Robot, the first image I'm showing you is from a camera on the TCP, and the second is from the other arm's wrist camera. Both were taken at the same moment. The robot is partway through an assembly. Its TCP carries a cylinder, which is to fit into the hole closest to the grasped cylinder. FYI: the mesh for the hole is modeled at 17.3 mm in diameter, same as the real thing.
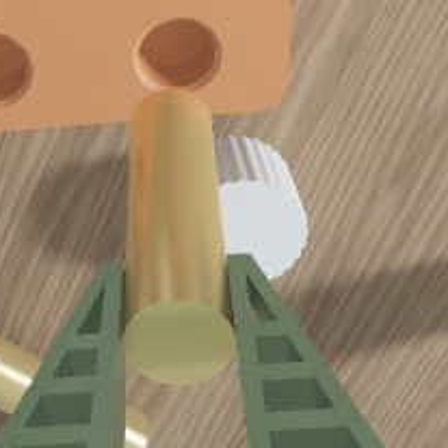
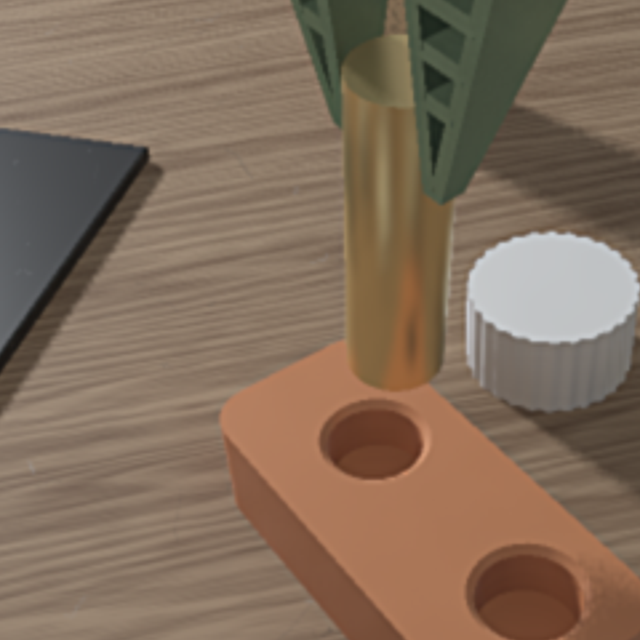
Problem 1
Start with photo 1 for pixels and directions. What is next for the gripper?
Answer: Swing the cylinder's back end 5.1 degrees to the right, pivoting on its tip. Move the cylinder 0.4 cm to the right and 0.2 cm nearer to the camera. Then push it straight in.
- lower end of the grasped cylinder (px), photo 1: (171, 123)
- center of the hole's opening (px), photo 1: (177, 57)
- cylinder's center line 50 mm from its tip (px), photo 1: (178, 316)
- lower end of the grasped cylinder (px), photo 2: (395, 354)
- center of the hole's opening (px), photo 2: (374, 438)
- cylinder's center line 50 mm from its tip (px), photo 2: (402, 101)
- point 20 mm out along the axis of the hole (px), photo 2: (369, 356)
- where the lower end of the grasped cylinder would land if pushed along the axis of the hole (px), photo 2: (399, 445)
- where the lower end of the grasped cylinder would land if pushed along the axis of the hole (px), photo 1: (160, 68)
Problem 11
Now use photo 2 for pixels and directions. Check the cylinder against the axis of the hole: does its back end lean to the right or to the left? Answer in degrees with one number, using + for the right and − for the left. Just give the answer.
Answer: 2.8
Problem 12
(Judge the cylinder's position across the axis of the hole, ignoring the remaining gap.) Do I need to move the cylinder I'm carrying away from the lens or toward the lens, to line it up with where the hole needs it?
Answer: I need to move it away from the lens.
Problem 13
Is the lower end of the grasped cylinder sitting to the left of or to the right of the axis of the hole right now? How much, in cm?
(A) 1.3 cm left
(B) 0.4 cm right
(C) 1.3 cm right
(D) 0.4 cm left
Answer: B
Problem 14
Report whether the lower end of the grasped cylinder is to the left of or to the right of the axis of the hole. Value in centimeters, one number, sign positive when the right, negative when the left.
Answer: 0.4
